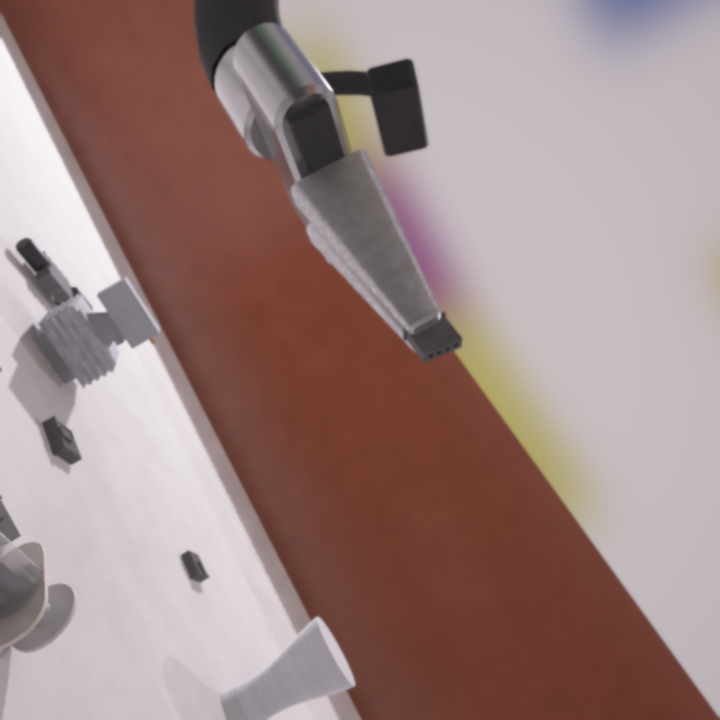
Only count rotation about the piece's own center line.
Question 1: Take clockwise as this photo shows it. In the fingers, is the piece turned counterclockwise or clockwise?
clockwise
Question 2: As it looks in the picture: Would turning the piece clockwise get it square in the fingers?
no
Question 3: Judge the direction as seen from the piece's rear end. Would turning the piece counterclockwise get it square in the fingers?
no
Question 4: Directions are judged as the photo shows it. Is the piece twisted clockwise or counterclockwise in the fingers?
clockwise
